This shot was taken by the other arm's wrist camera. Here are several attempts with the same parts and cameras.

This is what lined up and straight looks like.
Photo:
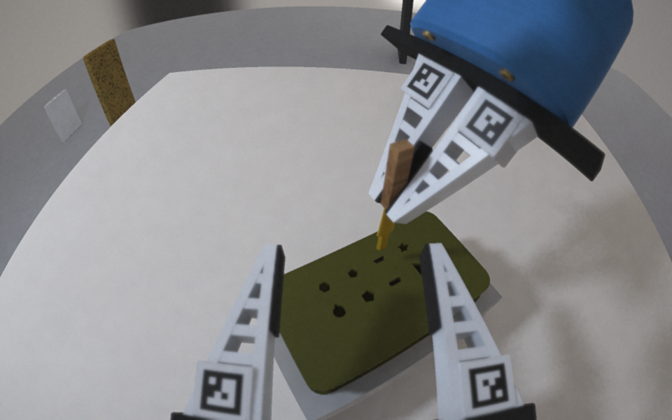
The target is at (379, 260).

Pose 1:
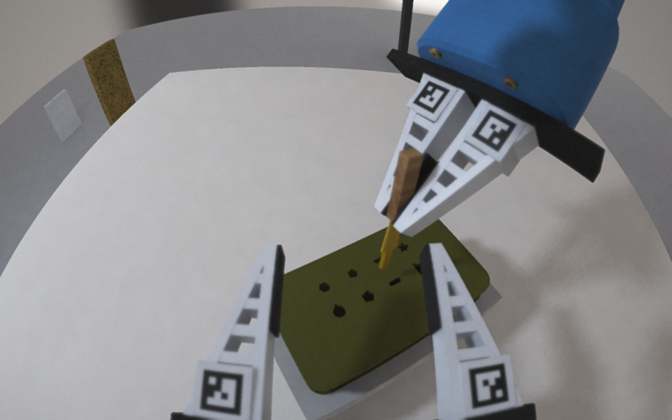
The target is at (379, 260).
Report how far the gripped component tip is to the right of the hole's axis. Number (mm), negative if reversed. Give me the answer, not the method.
3

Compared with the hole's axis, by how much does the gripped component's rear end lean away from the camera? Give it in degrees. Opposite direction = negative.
9.4

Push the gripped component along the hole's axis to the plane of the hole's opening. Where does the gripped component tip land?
(381, 275)

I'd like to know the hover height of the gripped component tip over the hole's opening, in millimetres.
9 mm

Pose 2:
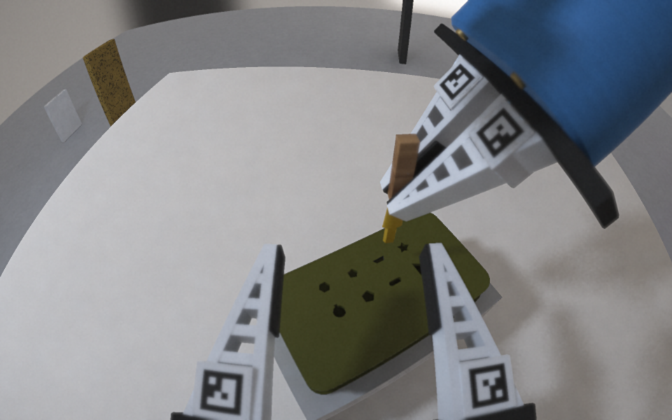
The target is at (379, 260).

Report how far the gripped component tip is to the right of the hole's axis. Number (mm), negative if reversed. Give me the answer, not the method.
3

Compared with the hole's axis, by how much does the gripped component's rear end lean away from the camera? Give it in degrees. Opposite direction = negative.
-1.8

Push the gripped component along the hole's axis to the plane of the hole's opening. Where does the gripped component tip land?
(385, 257)

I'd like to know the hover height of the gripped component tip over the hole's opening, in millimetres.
14 mm

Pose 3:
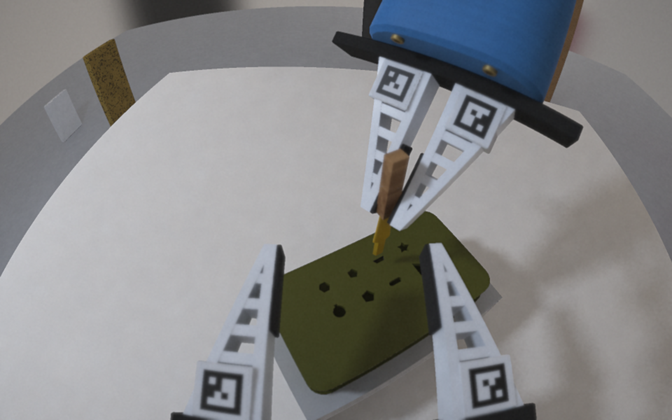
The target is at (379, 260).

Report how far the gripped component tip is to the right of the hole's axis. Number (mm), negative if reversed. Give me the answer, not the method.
-1

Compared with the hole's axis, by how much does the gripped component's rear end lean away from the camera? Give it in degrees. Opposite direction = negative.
-1.3

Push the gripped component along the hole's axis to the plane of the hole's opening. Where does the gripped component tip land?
(376, 262)

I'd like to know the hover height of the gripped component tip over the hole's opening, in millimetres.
9 mm

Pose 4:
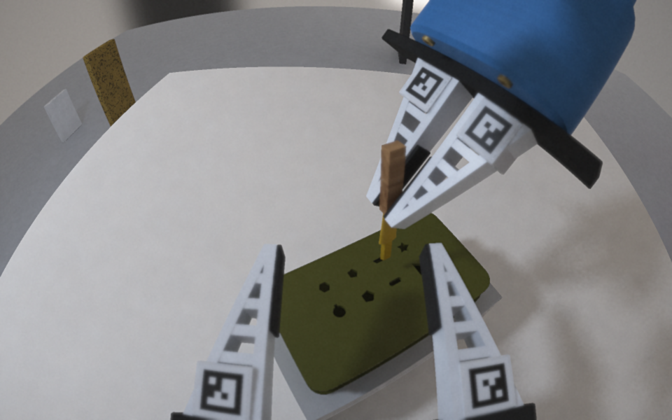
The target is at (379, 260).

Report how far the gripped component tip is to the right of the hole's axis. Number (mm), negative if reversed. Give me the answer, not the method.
3

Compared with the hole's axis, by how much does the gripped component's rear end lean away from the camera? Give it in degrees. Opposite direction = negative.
5.3

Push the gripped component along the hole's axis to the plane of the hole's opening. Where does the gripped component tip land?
(383, 268)

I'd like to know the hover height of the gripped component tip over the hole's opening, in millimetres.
10 mm
